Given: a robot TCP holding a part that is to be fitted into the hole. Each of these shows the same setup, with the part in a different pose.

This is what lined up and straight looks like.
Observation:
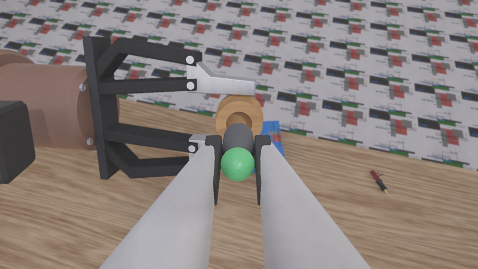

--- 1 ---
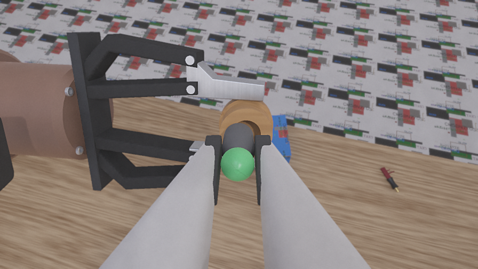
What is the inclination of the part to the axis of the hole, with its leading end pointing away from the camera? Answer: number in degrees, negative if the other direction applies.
3
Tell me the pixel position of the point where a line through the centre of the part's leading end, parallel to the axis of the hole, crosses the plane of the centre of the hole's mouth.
[238, 135]
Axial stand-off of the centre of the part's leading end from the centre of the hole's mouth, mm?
2.0 mm

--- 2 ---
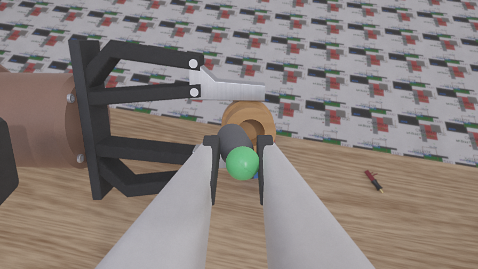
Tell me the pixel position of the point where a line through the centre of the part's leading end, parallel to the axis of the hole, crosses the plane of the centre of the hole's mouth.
[230, 133]
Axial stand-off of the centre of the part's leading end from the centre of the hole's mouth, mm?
6.4 mm

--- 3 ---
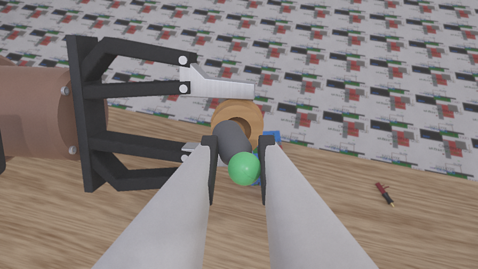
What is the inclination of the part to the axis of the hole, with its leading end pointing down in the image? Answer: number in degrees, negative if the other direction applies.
-9
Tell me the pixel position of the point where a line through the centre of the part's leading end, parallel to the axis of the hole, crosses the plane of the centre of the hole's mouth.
[227, 130]
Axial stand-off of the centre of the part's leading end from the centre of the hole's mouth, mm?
Can't tell exactly when looking along the axis: about 0 to 11 mm. A side view would help.

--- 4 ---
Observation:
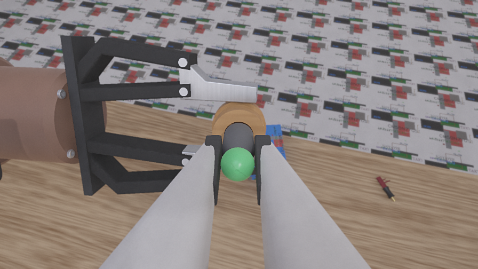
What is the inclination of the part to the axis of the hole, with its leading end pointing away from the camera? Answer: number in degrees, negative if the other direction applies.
0
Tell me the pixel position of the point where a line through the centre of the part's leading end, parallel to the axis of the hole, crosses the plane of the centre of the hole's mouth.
[238, 136]
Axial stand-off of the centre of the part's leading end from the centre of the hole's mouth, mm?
1.4 mm

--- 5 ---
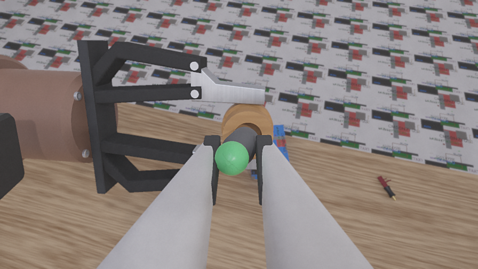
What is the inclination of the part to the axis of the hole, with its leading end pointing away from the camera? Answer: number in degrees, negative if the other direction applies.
8
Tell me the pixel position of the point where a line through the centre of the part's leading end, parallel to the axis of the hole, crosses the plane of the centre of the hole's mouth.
[244, 136]
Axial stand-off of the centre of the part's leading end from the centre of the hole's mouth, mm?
8.3 mm

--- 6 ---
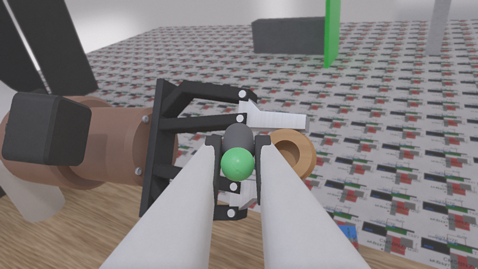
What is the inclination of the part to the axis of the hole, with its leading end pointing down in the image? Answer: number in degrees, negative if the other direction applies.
-26
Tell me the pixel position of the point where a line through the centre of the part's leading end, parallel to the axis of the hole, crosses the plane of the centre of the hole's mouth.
[244, 139]
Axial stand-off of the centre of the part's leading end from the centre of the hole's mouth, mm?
Can't tell exactly when looking along the axis: about 1 to 17 mm. A side view would help.

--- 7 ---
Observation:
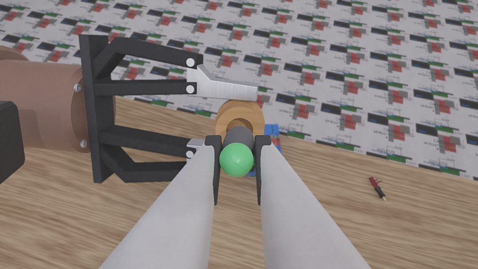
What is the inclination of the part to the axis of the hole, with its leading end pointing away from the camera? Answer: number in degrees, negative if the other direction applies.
6
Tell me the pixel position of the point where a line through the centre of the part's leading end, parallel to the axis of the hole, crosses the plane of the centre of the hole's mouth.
[239, 130]
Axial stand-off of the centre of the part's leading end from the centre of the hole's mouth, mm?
16.1 mm
